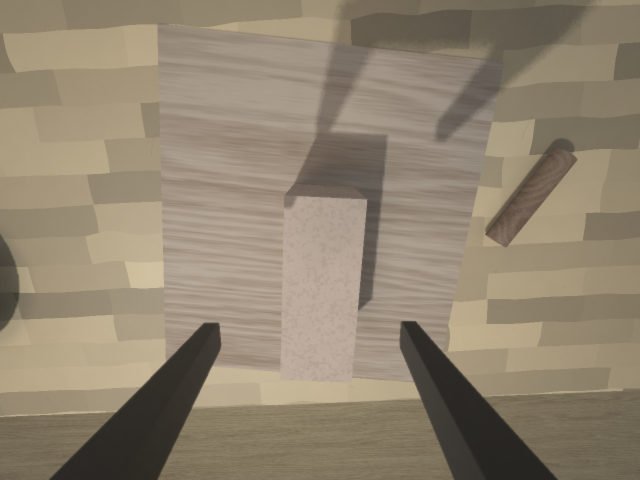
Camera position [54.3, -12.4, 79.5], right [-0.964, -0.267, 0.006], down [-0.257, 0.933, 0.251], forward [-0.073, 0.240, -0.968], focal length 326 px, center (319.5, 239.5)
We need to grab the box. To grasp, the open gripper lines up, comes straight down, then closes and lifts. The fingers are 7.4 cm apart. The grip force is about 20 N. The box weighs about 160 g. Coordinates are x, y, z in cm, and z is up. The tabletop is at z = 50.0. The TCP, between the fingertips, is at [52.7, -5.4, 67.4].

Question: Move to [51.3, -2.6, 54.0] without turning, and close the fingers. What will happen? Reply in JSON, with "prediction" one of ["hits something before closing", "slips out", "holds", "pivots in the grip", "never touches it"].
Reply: {"prediction": "holds"}

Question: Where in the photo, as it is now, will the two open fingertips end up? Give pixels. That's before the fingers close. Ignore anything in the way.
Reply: [276, 282] and [365, 281]
